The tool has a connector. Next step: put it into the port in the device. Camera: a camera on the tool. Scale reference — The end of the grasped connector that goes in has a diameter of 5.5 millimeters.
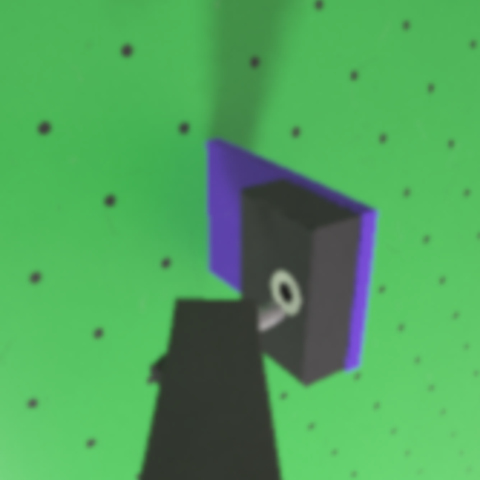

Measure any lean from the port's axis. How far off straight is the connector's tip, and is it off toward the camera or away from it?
4°, away from the camera
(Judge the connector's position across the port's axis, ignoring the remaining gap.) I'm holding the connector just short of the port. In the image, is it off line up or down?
down
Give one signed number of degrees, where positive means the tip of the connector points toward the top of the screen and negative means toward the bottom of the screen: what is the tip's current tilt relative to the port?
7
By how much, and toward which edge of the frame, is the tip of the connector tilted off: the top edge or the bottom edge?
7° toward the top edge
